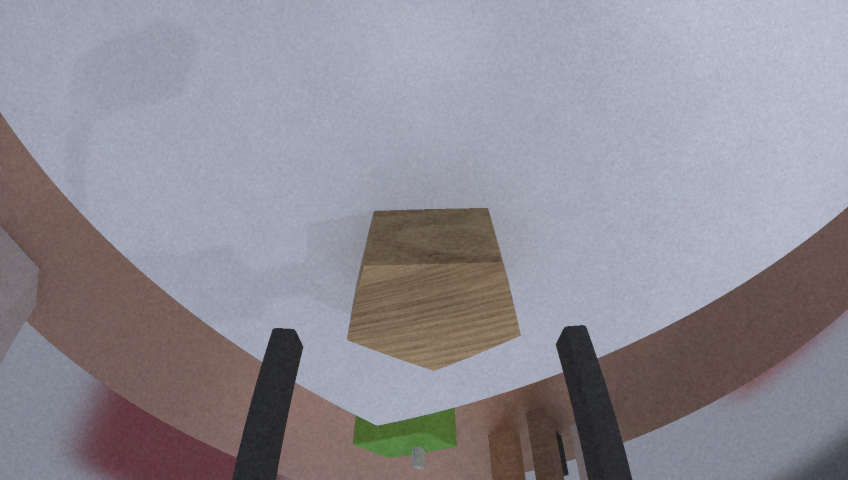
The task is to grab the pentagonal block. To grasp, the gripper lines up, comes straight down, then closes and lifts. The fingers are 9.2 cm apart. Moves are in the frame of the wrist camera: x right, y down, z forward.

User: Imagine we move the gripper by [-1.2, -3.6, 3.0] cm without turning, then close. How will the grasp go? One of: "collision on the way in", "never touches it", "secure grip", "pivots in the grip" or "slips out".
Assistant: secure grip
